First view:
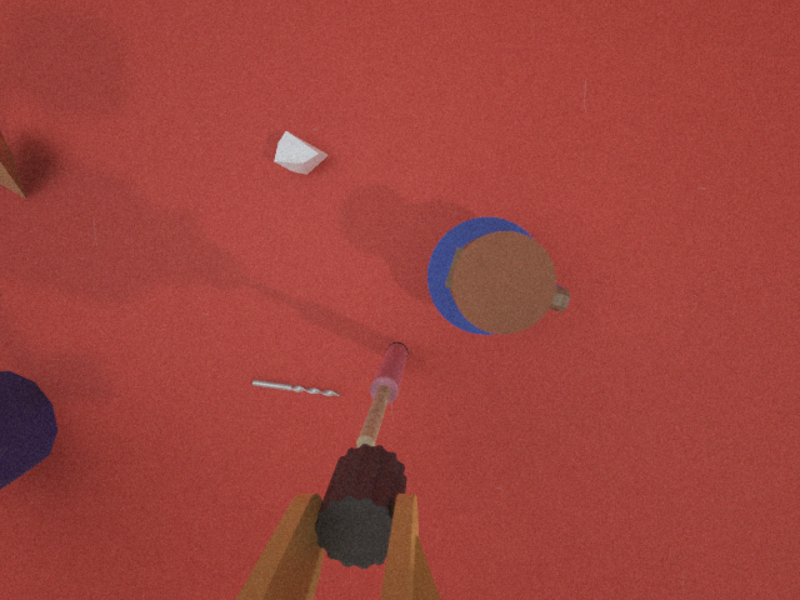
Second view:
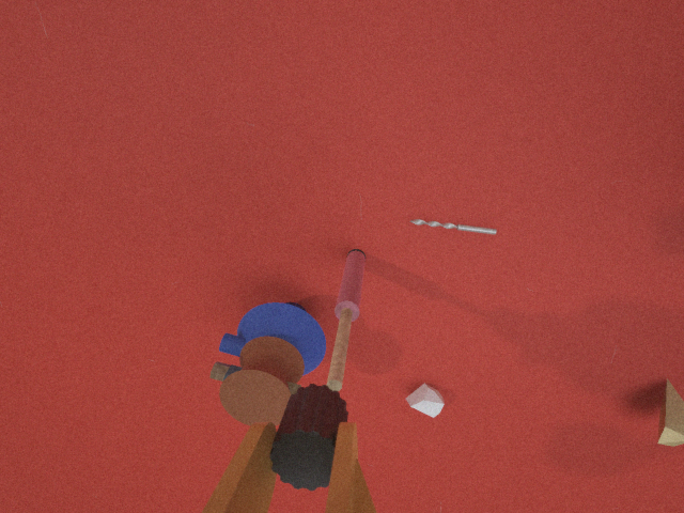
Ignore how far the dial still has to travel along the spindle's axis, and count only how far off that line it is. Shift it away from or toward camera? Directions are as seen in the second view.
Away
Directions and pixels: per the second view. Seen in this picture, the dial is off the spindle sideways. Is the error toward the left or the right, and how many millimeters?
Toward the left, 3.7 mm
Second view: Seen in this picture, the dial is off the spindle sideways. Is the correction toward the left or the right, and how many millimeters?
Toward the right, 3.7 mm
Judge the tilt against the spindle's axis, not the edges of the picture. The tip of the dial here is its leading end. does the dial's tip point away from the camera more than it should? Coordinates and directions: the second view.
yes
